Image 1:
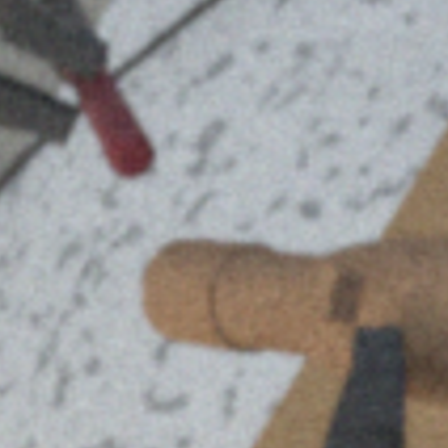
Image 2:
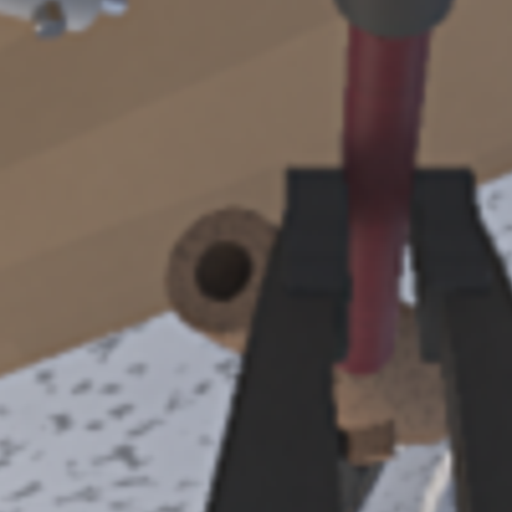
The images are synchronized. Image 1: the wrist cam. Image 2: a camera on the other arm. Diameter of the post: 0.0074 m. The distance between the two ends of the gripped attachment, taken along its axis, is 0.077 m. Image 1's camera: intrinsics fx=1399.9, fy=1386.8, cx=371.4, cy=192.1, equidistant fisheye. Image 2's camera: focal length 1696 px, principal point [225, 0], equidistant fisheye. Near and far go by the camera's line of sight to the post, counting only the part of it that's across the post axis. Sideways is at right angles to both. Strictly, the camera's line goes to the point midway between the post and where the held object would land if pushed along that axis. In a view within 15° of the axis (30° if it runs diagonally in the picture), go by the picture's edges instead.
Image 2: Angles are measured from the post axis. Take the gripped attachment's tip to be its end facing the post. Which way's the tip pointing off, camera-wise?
Toward the camera.
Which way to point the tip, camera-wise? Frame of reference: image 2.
Away from the camera.
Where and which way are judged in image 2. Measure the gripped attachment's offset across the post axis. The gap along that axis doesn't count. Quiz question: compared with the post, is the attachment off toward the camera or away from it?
Away from it
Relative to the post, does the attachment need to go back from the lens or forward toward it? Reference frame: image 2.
Forward toward the lens, 14 mm.
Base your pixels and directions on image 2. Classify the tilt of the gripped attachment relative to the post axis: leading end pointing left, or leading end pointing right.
left
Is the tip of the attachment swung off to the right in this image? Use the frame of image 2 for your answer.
No.
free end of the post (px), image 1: [133, 158]
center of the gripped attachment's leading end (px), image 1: [183, 290]
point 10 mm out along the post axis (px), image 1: [145, 180]
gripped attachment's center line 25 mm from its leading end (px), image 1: [290, 303]
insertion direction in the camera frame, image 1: [-0.32, -0.34, 0.88]
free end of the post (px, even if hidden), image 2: [360, 354]
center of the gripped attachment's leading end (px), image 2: [223, 271]
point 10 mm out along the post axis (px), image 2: [355, 398]
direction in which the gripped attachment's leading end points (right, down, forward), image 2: [-0.43, -0.40, -0.81]
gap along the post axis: 4 mm
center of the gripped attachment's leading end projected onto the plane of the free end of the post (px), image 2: [223, 250]
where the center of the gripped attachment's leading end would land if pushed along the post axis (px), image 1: [177, 279]
